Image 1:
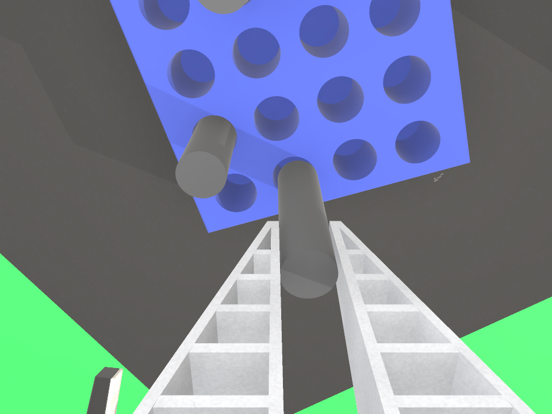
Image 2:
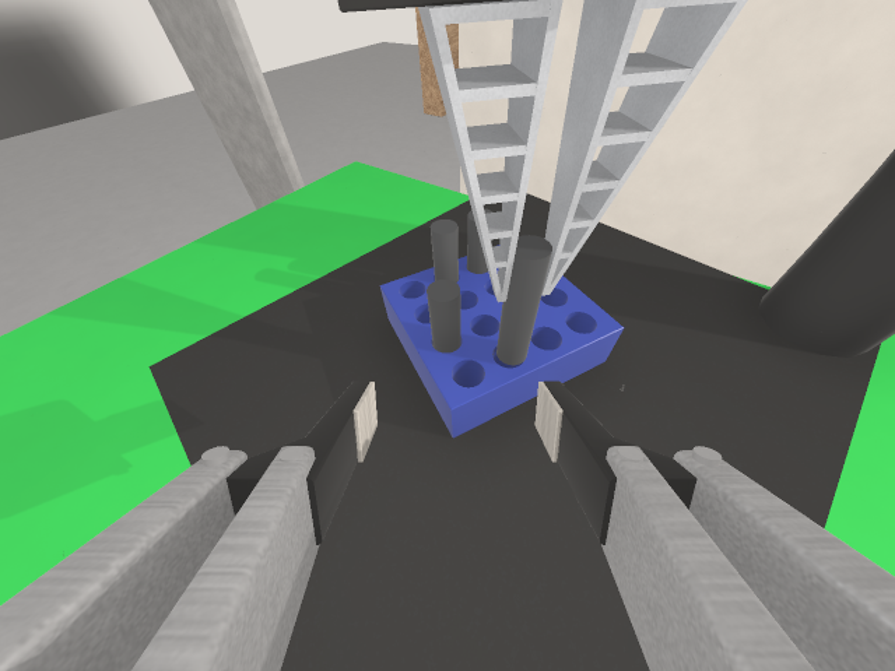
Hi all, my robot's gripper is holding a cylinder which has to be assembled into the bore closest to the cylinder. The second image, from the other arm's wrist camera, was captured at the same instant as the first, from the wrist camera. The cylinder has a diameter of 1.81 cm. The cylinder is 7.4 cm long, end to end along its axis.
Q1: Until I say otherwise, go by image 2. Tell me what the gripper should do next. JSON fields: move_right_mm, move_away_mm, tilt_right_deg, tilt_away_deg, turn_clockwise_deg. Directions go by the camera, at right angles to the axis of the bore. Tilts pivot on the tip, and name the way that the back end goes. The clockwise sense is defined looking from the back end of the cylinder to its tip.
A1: {"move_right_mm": -1.5, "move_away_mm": -0.4, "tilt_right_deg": 0, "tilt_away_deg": 0, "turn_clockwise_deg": 0}
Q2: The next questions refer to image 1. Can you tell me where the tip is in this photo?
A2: (297, 179)
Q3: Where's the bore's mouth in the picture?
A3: (294, 176)
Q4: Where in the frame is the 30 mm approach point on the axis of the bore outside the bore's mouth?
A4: (297, 206)
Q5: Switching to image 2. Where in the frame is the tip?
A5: (511, 353)
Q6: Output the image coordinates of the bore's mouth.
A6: (508, 355)
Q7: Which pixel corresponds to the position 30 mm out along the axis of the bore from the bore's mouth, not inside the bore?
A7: (514, 321)
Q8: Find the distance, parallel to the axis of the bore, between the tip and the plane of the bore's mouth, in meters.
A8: 0.0019 m
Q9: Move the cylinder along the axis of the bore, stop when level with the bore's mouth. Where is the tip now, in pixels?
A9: (511, 355)
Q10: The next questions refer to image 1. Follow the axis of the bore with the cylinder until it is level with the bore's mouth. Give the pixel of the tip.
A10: (297, 177)
